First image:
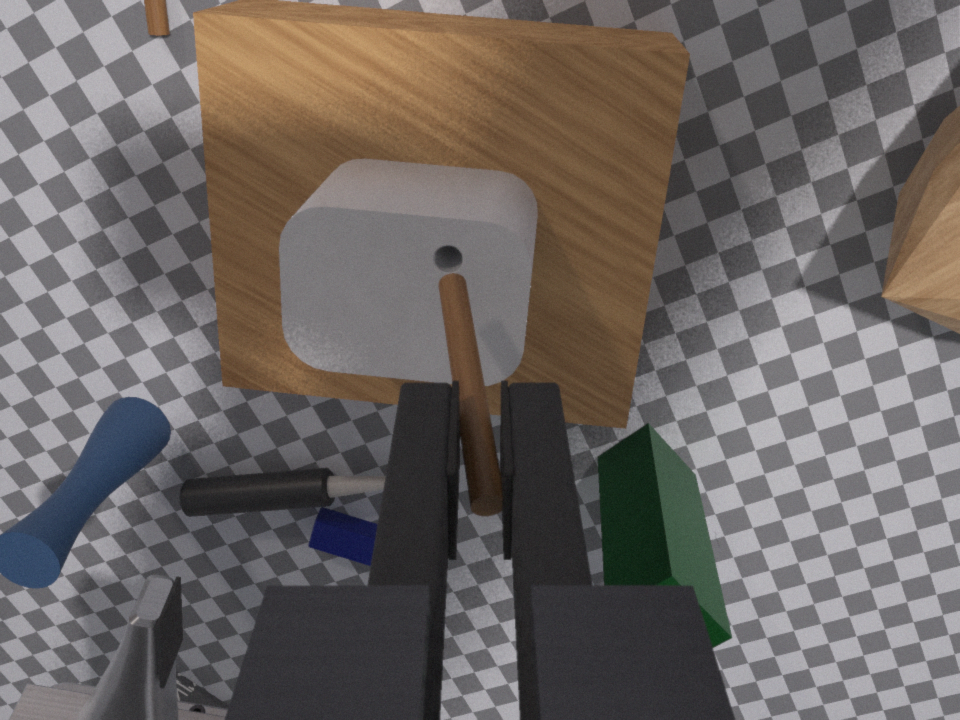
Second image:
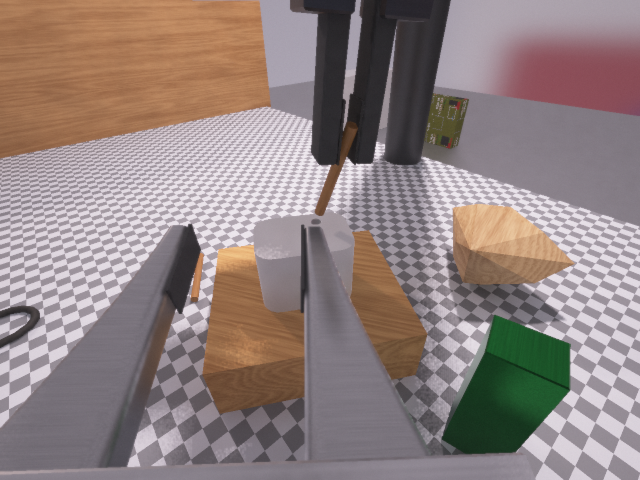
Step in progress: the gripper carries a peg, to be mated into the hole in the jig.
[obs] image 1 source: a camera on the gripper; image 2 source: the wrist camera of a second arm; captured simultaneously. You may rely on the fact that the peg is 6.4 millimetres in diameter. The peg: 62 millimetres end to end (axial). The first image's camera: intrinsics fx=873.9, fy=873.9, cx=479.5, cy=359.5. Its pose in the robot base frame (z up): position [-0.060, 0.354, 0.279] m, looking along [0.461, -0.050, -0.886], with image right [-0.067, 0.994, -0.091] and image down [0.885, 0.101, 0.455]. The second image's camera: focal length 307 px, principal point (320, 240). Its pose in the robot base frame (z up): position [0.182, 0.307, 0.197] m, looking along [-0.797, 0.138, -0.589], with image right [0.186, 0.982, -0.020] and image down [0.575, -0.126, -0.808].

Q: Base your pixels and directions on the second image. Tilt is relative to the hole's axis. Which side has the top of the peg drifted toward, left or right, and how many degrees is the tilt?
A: Right, 16°
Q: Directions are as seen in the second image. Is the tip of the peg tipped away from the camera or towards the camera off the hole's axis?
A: away
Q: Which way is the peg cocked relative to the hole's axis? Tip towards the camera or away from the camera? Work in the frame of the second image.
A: away
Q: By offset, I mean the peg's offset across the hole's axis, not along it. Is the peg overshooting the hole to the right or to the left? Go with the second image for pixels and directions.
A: right
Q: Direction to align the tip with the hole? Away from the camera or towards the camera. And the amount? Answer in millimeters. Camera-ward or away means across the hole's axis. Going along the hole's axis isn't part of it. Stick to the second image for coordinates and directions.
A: away, 2 mm
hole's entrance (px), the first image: (448, 259)
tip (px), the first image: (452, 284)
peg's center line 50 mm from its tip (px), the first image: (479, 454)
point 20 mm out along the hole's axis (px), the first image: (436, 292)
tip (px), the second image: (319, 212)
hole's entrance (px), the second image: (315, 221)
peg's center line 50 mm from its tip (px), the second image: (344, 145)
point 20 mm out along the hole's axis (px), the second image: (314, 194)
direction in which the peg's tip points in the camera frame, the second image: [-0.26, 0.62, 0.74]
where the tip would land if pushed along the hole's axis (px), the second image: (319, 223)
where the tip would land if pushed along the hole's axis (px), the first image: (456, 270)
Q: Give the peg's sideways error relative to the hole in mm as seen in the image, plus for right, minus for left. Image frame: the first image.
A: +3 mm
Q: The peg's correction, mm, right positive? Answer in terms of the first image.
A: -3 mm
